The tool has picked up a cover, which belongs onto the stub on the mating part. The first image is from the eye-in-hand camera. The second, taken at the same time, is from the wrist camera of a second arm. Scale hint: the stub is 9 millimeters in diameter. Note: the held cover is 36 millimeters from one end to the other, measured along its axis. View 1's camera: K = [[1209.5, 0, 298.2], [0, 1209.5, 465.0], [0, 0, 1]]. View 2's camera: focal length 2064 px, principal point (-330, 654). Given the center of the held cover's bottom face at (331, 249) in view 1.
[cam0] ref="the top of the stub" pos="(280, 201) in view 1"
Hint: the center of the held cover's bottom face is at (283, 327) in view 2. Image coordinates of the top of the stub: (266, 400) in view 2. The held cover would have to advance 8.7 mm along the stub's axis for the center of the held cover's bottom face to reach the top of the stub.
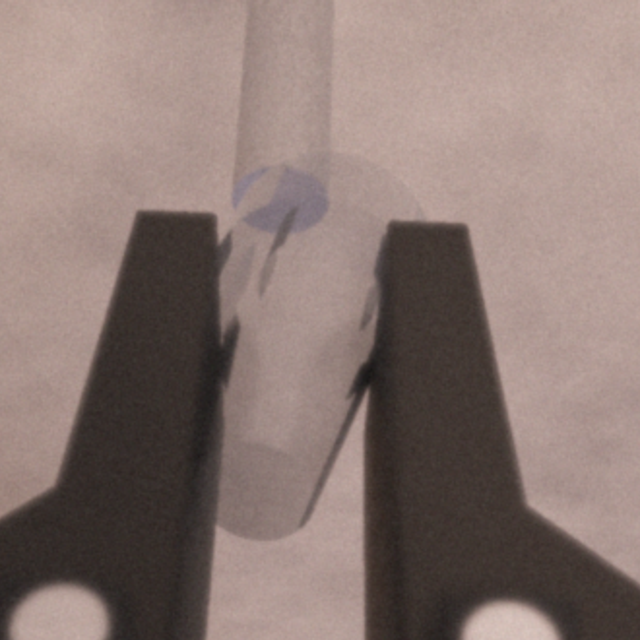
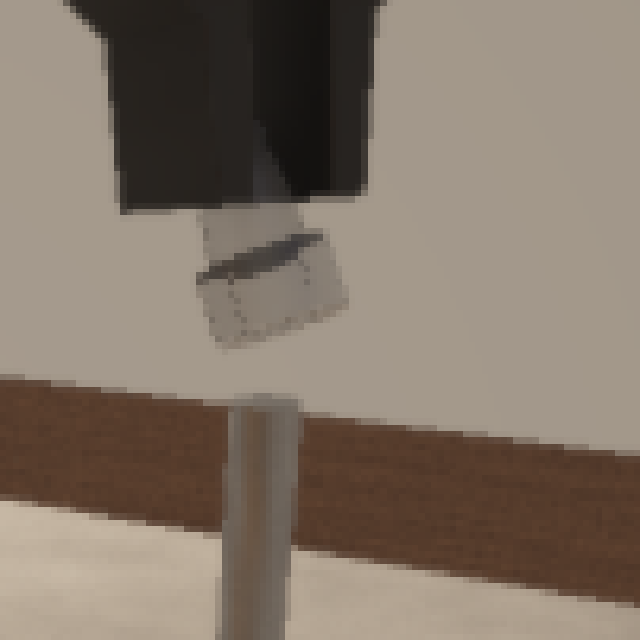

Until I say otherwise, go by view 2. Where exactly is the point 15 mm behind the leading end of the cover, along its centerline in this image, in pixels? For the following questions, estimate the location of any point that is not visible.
(248, 220)
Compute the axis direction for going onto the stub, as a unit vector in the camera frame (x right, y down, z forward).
[0.03, 0.95, 0.31]
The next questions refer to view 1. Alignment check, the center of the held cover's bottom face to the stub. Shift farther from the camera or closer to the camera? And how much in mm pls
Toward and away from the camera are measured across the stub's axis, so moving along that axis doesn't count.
Farther, 3.7 mm
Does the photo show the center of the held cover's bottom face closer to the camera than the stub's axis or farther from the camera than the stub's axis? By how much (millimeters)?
Closer, 3.7 mm
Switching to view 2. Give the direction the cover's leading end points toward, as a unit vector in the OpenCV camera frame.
[0.29, 0.96, -0.05]
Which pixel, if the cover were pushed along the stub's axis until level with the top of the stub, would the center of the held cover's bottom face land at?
(279, 392)
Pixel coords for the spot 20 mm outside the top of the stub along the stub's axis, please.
(275, 246)
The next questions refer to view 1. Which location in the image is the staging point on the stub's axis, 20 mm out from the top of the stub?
(270, 379)
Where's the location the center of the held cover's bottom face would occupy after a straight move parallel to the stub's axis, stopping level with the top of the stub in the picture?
(333, 175)
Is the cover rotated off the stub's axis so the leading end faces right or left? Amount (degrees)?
Right, 7.5°
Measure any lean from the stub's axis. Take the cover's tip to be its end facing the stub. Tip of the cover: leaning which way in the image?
Right
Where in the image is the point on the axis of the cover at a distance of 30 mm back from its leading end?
(272, 436)
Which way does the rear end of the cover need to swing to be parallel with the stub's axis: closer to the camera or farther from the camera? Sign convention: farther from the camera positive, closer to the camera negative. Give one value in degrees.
+24.9
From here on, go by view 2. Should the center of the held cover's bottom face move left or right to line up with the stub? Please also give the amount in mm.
Left, 1.6 mm
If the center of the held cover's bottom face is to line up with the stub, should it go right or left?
Left
